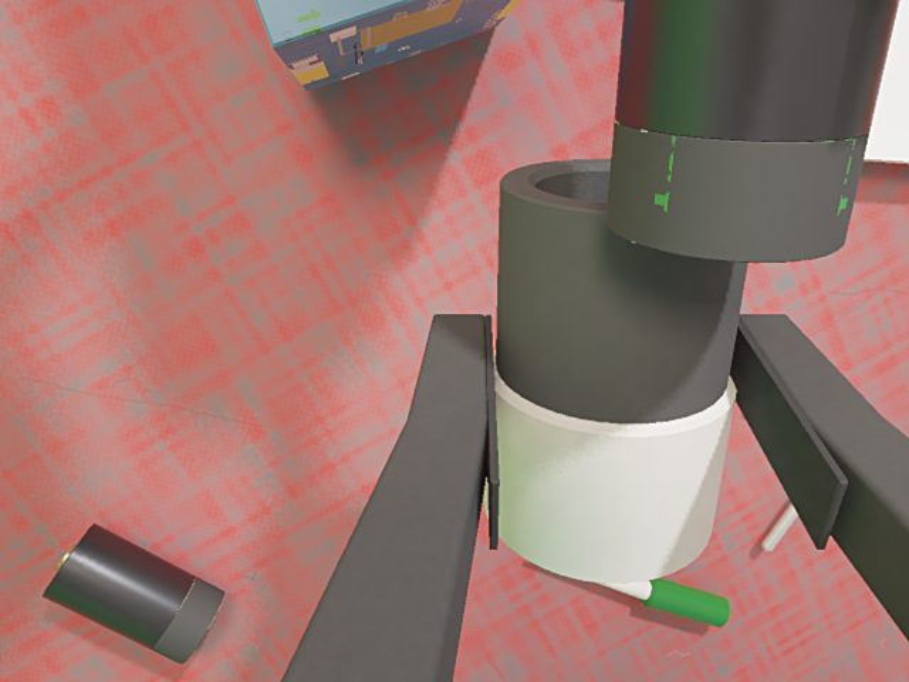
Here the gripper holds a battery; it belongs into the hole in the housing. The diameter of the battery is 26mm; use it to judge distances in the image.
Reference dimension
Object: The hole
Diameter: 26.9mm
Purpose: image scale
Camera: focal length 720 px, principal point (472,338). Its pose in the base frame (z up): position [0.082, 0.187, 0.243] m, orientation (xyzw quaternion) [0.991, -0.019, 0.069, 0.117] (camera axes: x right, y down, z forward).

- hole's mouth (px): (626,181)
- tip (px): (720,229)
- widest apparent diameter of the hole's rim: 184 px
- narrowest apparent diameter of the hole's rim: 38 px
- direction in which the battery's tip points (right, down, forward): [-0.01, 0.91, 0.41]
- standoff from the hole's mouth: 0.0001 m
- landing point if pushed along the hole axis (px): (719,230)
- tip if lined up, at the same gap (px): (626,180)
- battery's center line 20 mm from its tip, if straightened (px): (748,41)
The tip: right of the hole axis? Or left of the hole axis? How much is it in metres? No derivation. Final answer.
right, 0.0124 m
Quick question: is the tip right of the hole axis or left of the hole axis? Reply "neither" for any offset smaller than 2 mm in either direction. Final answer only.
right
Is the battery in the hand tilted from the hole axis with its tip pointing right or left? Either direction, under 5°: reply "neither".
neither
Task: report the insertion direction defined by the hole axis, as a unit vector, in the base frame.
[0.00, -0.98, -0.19]
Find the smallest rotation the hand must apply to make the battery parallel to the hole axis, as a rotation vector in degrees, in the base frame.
[0, 0, 0]
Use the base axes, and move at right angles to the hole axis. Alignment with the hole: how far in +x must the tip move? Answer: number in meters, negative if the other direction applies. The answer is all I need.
-0.0019
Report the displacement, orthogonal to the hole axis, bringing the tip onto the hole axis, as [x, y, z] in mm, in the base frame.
[-1.9, 5.1, -26.4]
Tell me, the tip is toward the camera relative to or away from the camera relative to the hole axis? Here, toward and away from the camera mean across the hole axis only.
toward
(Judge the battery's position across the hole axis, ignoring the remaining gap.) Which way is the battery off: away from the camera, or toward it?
toward
